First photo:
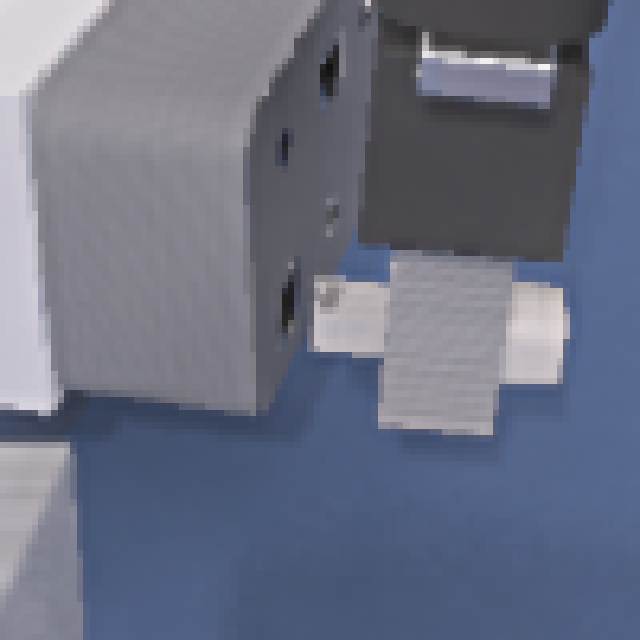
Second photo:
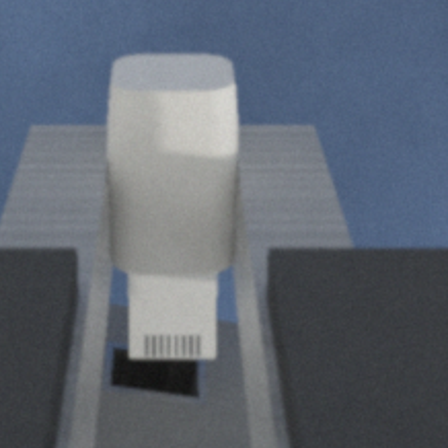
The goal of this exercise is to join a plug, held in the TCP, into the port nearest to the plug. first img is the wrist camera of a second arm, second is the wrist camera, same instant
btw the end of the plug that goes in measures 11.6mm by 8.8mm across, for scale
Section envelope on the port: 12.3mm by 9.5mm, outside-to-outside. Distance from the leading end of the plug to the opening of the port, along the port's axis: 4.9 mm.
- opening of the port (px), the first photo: [287, 301]
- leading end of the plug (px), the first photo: [314, 313]
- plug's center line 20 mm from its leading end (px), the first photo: [435, 324]
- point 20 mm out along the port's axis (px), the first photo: [405, 316]
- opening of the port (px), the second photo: [155, 372]
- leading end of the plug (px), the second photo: [172, 343]
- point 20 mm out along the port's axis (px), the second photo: [181, 256]
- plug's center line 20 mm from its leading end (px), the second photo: [172, 216]
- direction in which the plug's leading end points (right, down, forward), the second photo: [0.00, 0.95, 0.30]
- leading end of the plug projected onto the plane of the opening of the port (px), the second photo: [166, 371]
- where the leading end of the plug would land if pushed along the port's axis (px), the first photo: [285, 309]
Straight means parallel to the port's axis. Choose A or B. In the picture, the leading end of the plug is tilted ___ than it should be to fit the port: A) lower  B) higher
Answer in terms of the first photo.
A
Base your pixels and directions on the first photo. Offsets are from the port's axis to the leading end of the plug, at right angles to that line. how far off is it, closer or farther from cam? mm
closer, 1.0 mm
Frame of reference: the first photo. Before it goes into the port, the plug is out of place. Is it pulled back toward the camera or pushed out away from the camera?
Pulled back
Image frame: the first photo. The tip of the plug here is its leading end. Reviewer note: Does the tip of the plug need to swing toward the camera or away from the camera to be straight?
The tip needs to swing 11° away from the camera.
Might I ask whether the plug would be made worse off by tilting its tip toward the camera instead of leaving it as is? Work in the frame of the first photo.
Yes
